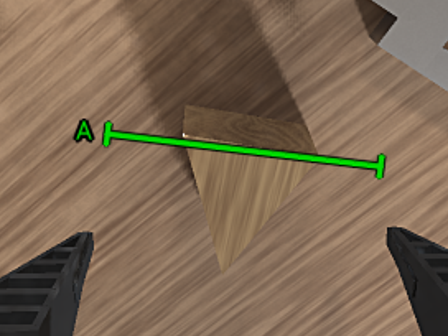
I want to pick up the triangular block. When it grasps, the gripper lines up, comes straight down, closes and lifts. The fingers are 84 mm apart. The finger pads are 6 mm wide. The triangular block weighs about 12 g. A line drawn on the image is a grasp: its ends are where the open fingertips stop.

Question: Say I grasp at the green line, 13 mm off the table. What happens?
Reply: It's held firmly, and lifts cleanly.
